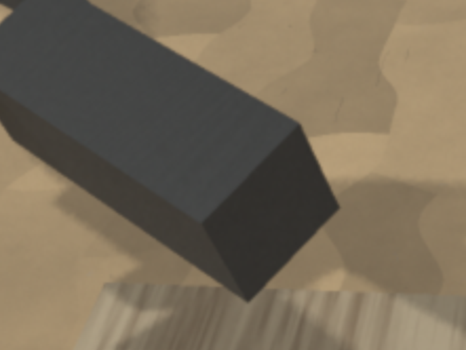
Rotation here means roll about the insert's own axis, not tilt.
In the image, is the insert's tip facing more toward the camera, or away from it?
Toward
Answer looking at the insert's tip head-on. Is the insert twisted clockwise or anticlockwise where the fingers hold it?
Anticlockwise
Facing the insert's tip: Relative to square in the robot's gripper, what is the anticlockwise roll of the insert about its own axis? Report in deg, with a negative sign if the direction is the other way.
23
